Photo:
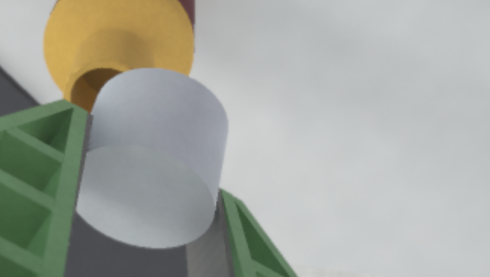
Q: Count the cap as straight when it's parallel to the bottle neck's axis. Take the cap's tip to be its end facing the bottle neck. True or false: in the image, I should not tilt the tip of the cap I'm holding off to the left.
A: False
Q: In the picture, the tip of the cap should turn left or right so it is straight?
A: left
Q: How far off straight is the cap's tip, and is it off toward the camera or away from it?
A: 15°, toward the camera
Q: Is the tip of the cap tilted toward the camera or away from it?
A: toward
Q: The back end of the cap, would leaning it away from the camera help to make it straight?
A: No
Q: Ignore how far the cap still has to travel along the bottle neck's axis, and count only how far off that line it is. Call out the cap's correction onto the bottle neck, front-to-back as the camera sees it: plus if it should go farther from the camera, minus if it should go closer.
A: +3.3 mm
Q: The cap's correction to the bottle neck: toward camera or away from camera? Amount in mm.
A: Away from camera, 3.3 mm.
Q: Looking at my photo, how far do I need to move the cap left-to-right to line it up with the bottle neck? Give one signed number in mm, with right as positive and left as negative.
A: -7.8 mm
